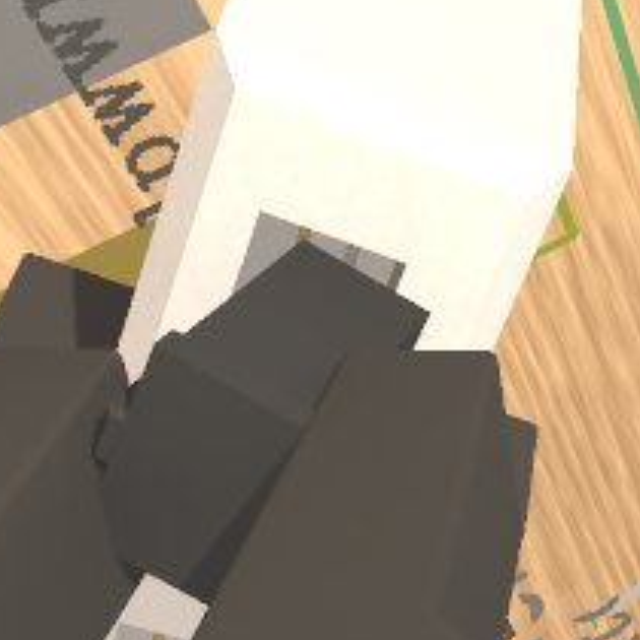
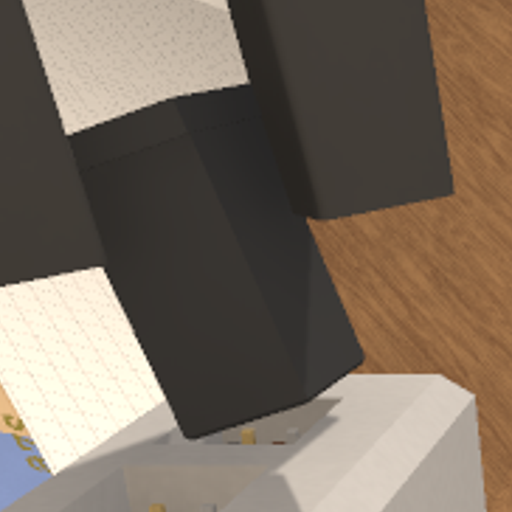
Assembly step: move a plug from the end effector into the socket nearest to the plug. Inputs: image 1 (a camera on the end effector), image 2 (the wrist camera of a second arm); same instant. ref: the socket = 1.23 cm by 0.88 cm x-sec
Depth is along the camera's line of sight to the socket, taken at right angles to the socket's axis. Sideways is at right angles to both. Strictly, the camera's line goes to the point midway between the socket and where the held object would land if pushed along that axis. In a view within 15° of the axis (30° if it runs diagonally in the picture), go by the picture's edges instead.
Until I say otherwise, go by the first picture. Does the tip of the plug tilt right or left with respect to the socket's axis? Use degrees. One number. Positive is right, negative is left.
+17
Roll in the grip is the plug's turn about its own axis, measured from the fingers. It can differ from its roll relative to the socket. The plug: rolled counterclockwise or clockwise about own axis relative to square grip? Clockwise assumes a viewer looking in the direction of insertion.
clockwise
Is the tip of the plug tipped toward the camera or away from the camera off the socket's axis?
away
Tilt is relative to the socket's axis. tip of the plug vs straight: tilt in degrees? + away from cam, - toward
+3°
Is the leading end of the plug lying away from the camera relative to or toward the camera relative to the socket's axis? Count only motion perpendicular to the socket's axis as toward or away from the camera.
away
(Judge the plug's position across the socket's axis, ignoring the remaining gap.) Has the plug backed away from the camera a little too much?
Yes
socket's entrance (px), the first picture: (304, 319)
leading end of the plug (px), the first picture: (335, 351)
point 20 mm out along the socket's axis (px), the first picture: (252, 516)
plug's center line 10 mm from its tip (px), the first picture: (262, 420)
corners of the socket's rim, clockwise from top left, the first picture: (259, 210), (406, 263), (344, 420), (204, 374)
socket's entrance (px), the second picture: (252, 419)
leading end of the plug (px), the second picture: (281, 400)
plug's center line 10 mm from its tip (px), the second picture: (211, 247)
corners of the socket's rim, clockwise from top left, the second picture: (150, 444), (215, 397), (344, 397), (292, 444)
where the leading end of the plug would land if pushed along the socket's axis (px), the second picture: (284, 422)
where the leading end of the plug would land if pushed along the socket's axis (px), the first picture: (337, 339)
